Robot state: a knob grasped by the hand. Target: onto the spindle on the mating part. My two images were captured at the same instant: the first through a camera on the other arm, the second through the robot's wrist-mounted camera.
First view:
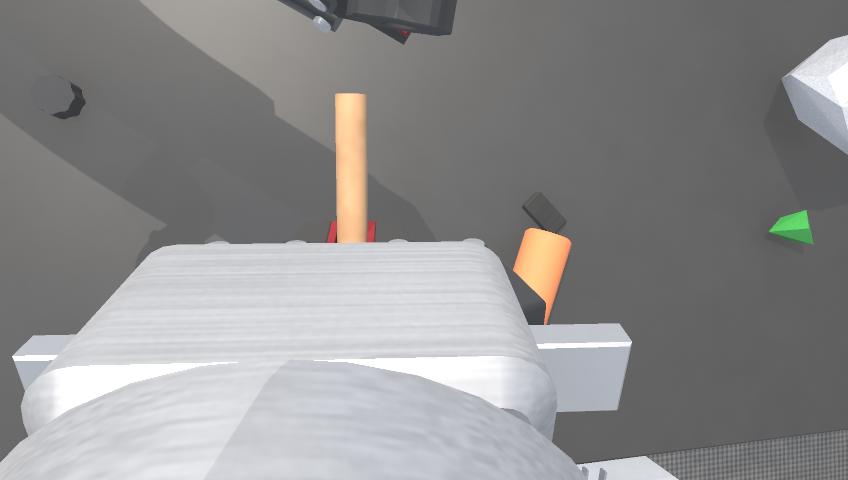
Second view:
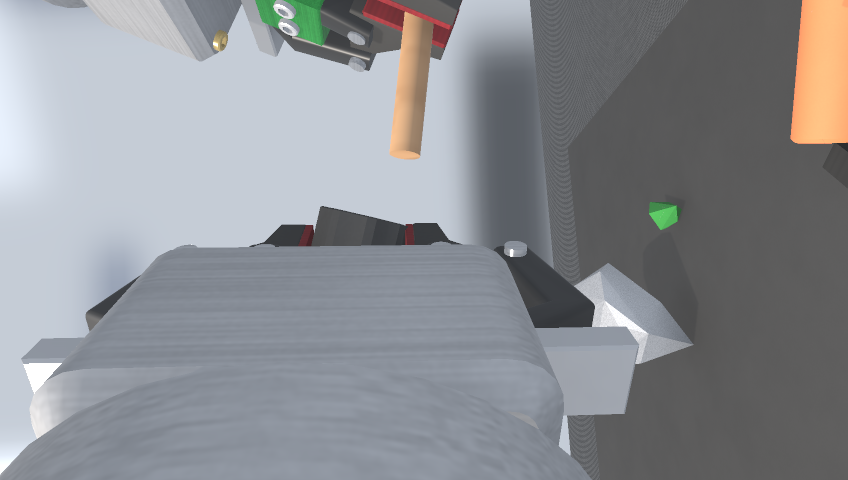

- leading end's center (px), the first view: (398, 26)
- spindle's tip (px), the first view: (351, 94)
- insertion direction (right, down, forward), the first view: [-0.01, 0.98, 0.18]
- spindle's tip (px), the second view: (404, 155)
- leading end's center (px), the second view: (365, 216)
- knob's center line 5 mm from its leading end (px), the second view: (360, 237)
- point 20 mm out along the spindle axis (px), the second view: (395, 246)
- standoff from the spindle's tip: 13 mm
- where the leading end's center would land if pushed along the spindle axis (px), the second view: (371, 162)
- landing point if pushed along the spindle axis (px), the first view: (398, 92)

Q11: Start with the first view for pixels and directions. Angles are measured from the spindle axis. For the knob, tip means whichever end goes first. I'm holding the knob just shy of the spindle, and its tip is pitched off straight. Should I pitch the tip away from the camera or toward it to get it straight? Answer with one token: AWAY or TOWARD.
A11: TOWARD

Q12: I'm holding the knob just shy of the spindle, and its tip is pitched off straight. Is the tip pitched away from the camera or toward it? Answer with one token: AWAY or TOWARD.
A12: AWAY

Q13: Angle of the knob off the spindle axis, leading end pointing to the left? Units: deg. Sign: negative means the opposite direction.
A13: 8.0

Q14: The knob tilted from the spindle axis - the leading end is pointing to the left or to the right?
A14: left

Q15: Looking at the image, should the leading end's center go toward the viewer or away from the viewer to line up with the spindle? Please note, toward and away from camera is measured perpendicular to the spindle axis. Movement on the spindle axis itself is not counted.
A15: away

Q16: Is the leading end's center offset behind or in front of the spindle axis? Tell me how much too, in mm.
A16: 7 mm in front

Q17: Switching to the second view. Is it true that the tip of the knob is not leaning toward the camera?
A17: No

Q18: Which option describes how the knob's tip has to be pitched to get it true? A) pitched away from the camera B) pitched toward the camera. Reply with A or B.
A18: A
